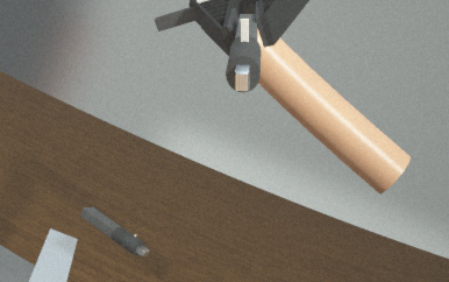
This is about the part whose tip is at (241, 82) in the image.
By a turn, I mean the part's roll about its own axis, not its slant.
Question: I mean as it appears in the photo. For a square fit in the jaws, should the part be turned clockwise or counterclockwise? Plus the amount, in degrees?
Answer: counterclockwise, 17 degrees
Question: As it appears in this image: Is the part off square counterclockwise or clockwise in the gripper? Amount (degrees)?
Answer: clockwise, 17 degrees
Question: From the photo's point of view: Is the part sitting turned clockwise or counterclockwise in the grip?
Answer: clockwise
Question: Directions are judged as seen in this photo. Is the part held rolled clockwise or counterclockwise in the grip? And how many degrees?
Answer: clockwise, 17 degrees
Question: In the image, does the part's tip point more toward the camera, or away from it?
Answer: toward
